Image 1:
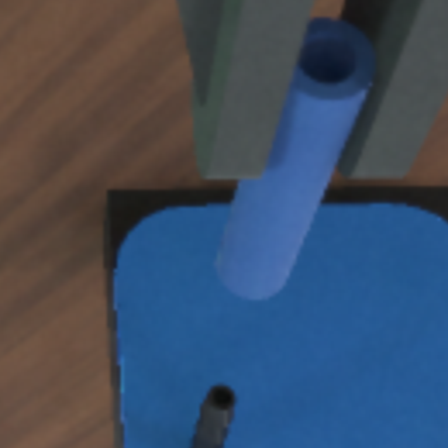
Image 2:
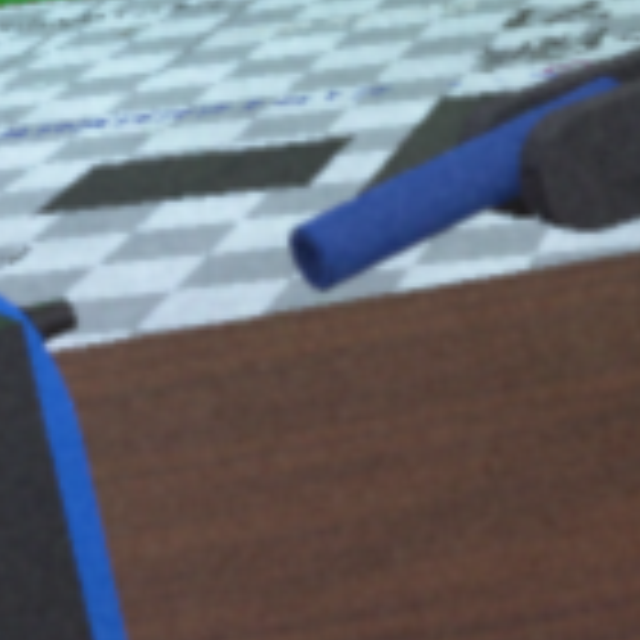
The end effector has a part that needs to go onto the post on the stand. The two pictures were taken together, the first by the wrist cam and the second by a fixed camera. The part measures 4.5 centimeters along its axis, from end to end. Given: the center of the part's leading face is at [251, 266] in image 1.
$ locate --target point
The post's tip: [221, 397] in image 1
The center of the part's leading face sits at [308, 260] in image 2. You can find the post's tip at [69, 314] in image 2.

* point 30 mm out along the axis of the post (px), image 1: [255, 284]
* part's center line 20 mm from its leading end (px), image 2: [449, 190]
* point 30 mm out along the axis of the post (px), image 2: [310, 235]
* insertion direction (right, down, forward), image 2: [-0.80, 0.30, -0.52]
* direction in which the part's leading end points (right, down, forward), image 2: [-0.77, 0.42, -0.49]
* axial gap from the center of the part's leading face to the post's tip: 29.2 mm
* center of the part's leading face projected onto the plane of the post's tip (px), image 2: [74, 337]
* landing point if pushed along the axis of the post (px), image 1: [219, 378]
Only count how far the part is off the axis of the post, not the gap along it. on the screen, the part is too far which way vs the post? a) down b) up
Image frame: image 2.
a
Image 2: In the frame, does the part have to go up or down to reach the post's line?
It has to go up in the frame.
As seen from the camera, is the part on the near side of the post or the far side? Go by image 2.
far
